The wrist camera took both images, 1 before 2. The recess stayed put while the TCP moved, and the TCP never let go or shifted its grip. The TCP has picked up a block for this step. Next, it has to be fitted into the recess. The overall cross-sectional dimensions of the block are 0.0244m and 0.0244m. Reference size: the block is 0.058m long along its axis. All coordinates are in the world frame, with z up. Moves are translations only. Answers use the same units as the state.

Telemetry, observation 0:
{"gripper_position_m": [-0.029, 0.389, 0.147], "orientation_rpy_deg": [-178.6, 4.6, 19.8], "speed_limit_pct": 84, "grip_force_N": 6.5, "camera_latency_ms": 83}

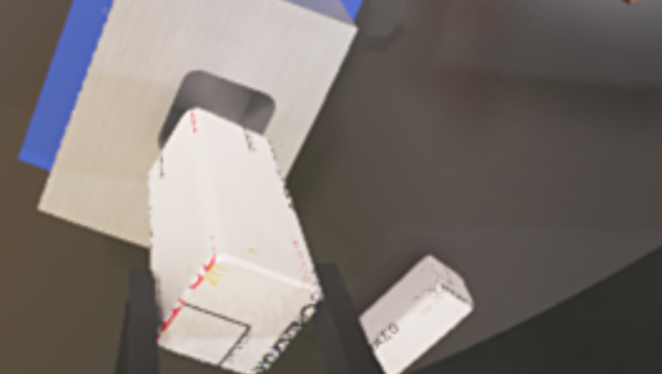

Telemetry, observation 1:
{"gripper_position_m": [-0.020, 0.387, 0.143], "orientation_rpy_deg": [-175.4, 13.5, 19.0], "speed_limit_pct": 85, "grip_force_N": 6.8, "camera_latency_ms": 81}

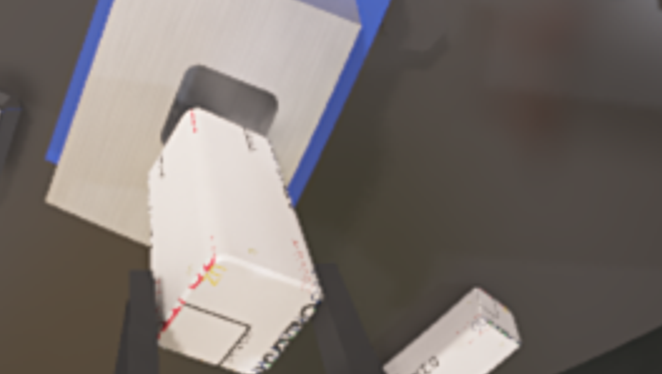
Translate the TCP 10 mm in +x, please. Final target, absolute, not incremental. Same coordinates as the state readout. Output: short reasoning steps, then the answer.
Now at [-0.020, 0.387, 0.143]
Move by [0.010, 0.000, 0.000]
x: -0.020 + 0.010 = -0.010
y: 0.387 + 0.000 = 0.387
z: 0.143 + 0.000 = 0.143
Answer: [-0.010, 0.387, 0.143]
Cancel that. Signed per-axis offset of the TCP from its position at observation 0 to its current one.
[0.009, -0.002, -0.004]
